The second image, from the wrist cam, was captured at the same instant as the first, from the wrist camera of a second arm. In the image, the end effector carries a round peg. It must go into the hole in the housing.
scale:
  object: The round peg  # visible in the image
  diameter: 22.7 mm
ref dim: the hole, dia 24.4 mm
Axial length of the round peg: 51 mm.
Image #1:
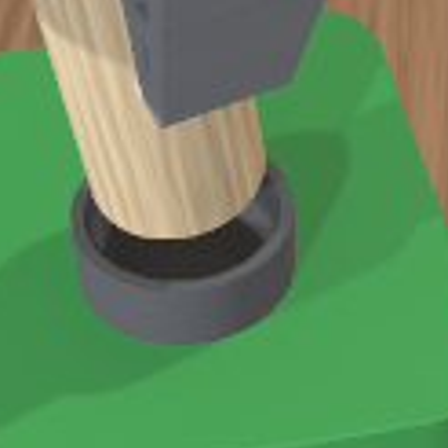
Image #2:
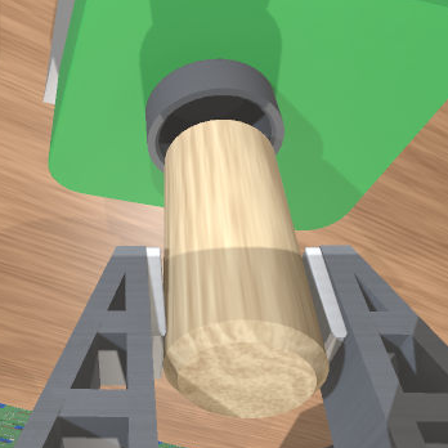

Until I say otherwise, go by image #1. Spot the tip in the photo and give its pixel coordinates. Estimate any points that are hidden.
(179, 178)

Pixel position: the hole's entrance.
(181, 209)

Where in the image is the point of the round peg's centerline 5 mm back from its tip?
(173, 153)

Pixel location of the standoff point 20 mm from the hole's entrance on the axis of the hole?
(171, 91)

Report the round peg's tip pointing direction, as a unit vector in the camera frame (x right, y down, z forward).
[0.13, 0.55, 0.83]

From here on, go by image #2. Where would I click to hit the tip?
(218, 159)

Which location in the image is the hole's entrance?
(214, 141)

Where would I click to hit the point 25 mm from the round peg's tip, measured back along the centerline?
(228, 244)

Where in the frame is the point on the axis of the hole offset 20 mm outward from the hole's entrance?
(227, 212)

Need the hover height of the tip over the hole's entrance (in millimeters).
5.4

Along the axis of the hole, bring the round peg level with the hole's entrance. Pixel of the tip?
(215, 141)

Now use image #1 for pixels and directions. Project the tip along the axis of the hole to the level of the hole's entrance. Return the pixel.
(182, 208)

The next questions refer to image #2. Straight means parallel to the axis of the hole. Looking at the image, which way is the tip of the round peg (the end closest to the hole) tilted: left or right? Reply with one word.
right

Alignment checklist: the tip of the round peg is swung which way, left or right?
right

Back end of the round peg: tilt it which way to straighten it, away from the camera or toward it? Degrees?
Away from the camera, 9°

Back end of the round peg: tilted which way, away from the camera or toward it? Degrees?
Toward the camera, 9°

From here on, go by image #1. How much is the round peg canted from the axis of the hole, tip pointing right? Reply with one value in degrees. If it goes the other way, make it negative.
6

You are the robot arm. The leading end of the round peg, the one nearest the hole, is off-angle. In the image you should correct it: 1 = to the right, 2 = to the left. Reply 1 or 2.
2
